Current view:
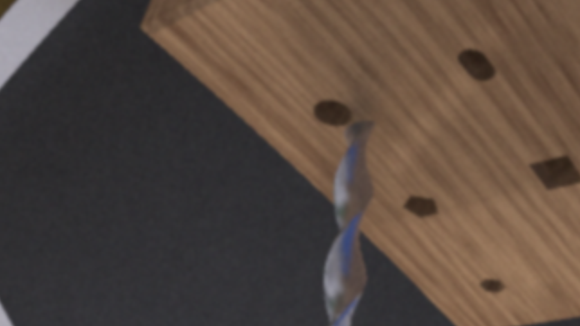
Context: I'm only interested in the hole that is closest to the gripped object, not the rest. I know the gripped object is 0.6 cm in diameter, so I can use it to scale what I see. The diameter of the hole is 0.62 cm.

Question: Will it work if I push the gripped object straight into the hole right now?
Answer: Not yet. Tilt the gripped object's rear end 5 deg left and 4 deg towards the camera, pivoting on its leading end. Shift the gripped object 4.5 mm left. Then push it straight in.
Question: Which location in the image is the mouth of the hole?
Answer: (332, 113)
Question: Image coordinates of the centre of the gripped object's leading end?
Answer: (359, 127)
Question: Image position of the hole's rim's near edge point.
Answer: (335, 100)
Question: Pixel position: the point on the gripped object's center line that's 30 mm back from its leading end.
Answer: (343, 298)
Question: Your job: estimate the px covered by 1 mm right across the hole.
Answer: 6.5
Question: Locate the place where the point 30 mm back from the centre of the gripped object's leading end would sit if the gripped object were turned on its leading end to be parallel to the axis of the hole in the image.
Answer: (326, 288)
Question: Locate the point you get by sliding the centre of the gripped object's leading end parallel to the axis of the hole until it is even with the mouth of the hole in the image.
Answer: (361, 120)
